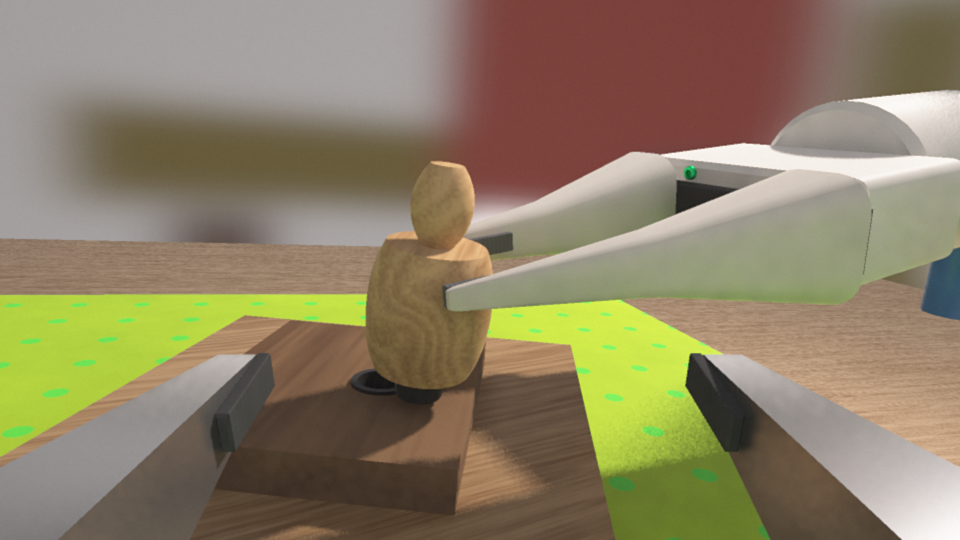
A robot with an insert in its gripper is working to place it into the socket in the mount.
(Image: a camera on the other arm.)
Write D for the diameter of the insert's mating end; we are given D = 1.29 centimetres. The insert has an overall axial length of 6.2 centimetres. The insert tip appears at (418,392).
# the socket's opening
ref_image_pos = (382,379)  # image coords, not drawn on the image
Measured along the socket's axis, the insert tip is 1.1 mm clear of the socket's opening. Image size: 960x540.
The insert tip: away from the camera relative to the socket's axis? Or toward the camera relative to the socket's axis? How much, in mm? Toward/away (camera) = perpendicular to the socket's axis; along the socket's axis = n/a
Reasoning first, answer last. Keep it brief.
Lower end at (418,392), socket at (382,379)
Gap along the axis ≈ 1.1 mm
Pushed straight in, it lands at (418,396)
Its miss has a component of 16.4 px toward the camera
Scale that way ≈ 1.44 px/mm
Offset = 16.4 / 1.44 = 11.4 mm
Answer: toward, 11.4 mm

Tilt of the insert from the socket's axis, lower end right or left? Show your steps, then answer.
Lower end at (418,392)
50 mm back along its center line: (441,212)
If it were straight, that would be at (427,208)
The difference has a component of 13.1 px right
At about 4.01 px/mm, that's 13.1 / 4.01 = 3.3 mm
Its top leans asin(3.3 / 50) = 4° that way, so its lower end points left
Answer: left

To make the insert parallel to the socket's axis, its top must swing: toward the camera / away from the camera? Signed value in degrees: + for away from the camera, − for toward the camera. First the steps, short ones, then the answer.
Lower end at (418,392)
50 mm back along its center line: (441,212)
If it were straight, that would be at (427,208)
The difference has a component of 2.3 px toward the camera
At about 0.47 px/mm, that's 2.3 / 0.47 = 4.9 mm
Its top leans asin(4.9 / 50) = 6° that way, so its lower end points away from the camera
Answer: 6

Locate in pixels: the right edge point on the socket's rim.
(406,379)

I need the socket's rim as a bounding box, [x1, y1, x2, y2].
[357, 370, 406, 389]

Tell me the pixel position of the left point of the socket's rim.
(357,378)

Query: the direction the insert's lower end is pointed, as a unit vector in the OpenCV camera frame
[-0.14, 0.95, 0.29]

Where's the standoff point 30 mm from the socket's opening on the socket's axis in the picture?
(385,277)

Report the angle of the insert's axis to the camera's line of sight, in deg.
61°
